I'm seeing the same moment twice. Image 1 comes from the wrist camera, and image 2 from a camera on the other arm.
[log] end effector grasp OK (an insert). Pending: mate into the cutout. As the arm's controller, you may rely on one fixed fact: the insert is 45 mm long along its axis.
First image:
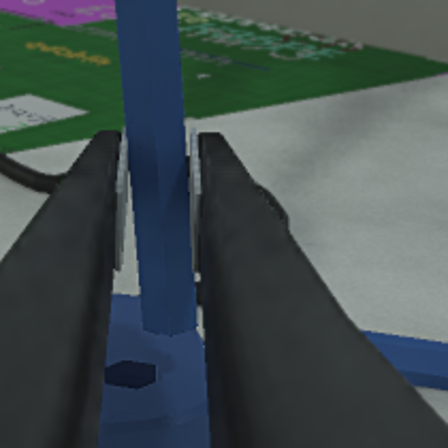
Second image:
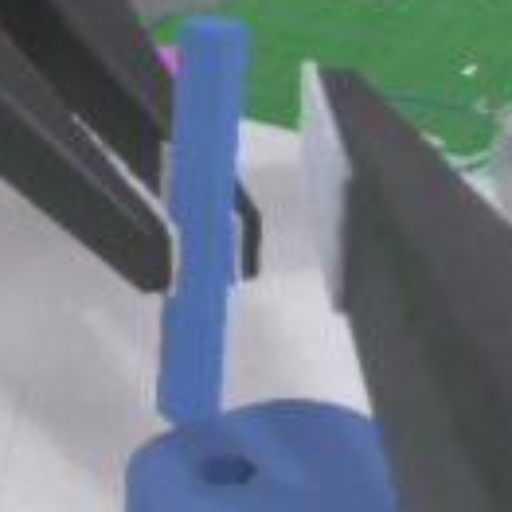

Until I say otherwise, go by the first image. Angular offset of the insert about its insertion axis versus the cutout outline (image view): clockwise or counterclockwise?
clockwise
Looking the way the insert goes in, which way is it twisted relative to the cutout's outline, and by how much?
Clockwise, 13°
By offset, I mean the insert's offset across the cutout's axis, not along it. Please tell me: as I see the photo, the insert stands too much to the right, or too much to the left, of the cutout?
Too much to the right
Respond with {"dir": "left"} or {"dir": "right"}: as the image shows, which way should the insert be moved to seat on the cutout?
{"dir": "left"}
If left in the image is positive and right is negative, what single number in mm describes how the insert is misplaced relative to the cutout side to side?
-5 mm
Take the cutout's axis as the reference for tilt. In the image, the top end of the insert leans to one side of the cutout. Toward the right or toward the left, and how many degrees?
Toward the left, 5°
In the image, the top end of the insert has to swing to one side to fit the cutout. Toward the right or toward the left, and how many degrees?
Toward the right, 5°
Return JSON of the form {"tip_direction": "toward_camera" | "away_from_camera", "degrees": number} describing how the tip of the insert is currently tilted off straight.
{"tip_direction": "away_from_camera", "degrees": 7}
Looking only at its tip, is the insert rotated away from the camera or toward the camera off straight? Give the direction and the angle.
Away from the camera, 7°
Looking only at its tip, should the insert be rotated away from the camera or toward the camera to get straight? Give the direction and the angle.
Toward the camera, 7°
